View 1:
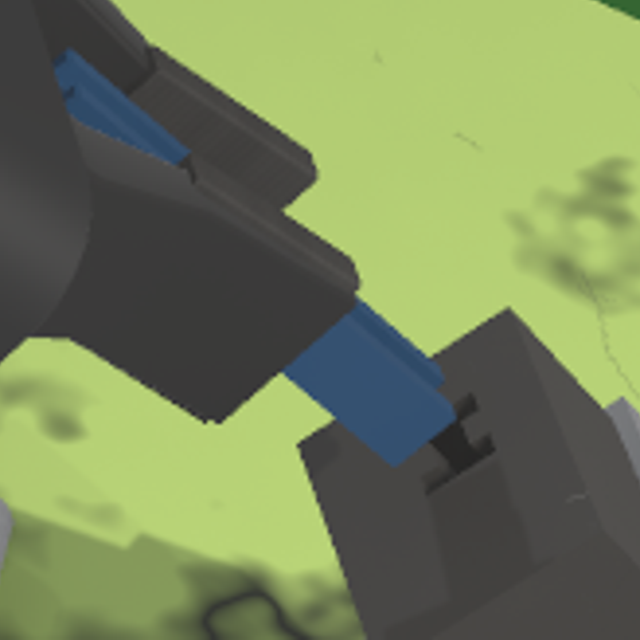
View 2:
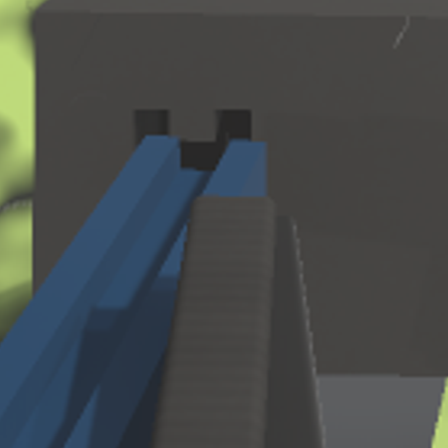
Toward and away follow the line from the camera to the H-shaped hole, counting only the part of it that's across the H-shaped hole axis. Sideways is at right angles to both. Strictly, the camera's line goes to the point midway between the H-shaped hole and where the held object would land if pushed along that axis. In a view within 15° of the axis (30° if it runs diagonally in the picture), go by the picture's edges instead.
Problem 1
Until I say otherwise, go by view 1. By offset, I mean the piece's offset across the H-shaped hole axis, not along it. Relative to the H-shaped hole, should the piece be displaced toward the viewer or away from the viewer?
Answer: Away from the viewer
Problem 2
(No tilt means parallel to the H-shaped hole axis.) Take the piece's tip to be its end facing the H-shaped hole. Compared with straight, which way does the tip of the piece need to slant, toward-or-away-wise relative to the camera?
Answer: Away from the camera
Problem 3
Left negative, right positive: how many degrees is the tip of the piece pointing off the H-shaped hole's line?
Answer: 5°
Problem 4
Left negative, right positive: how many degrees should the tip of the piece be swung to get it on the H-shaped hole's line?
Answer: -5°
